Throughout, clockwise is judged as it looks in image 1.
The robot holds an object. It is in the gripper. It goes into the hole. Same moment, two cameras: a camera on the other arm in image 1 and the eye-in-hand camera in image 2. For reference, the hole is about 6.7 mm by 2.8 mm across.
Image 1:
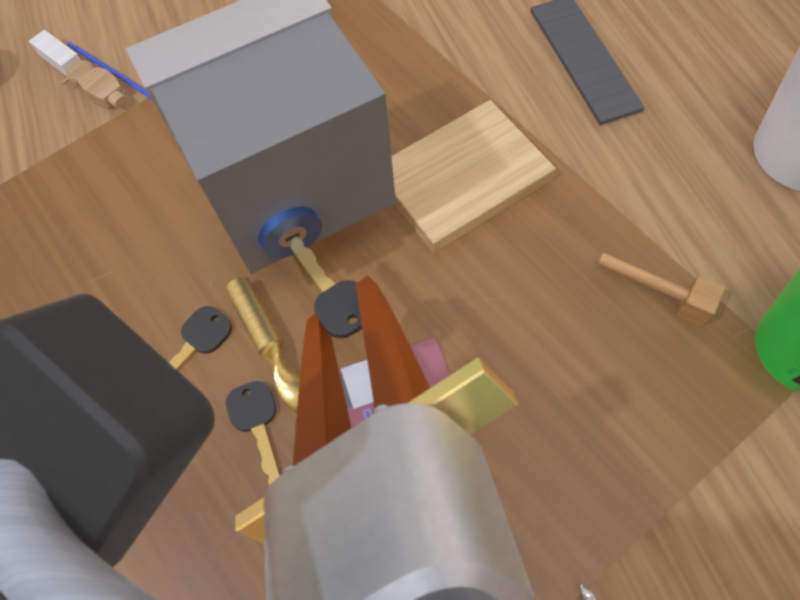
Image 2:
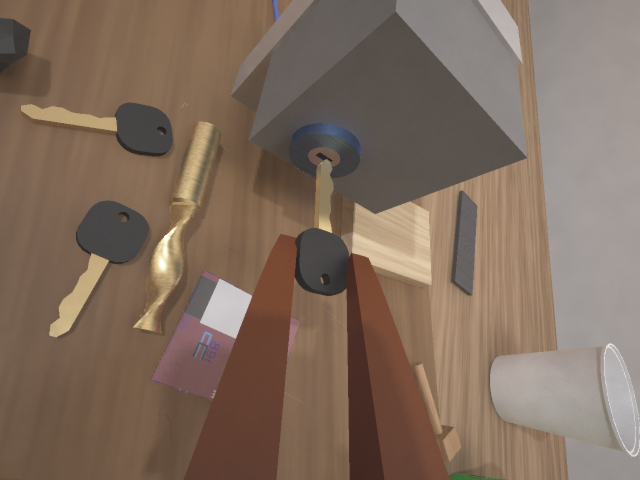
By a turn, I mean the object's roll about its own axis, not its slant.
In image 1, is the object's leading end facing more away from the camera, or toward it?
Away
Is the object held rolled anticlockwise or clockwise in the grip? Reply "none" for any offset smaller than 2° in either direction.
Clockwise
